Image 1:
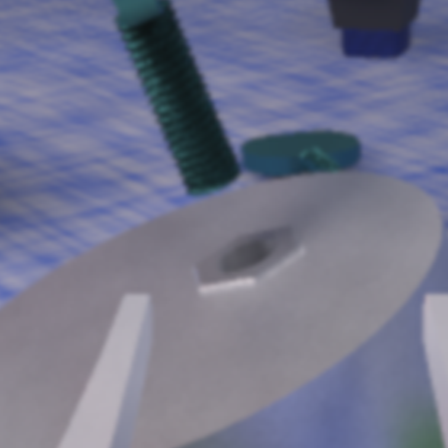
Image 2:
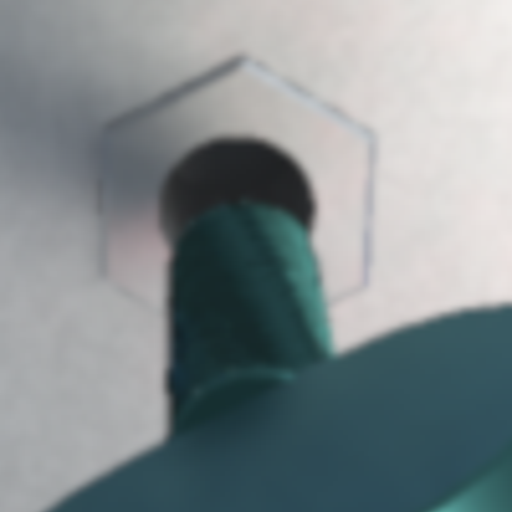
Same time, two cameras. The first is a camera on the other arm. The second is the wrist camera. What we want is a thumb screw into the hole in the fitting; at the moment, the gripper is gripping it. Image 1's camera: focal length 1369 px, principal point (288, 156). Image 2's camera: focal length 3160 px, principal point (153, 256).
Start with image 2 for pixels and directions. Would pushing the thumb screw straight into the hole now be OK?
Yes. It's lined up and straight, so push it straight in.
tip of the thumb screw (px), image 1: (215, 182)
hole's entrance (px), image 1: (246, 255)
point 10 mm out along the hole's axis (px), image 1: (218, 189)
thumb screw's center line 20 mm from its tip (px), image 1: (155, 42)
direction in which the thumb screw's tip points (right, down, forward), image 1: [0.35, 0.88, 0.32]
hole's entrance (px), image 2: (237, 211)
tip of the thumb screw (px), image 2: (242, 275)
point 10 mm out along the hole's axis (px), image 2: (242, 269)
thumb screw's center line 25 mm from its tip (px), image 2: (258, 458)
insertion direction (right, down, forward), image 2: [0.00, -0.31, 0.95]
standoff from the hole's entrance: 11.0 mm
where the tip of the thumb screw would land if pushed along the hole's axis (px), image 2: (237, 211)
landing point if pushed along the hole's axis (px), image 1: (246, 255)

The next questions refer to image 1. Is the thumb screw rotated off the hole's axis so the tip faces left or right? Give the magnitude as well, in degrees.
0°

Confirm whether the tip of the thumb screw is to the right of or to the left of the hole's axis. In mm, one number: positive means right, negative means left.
0.0

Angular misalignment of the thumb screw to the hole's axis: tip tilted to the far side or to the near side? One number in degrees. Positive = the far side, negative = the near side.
0
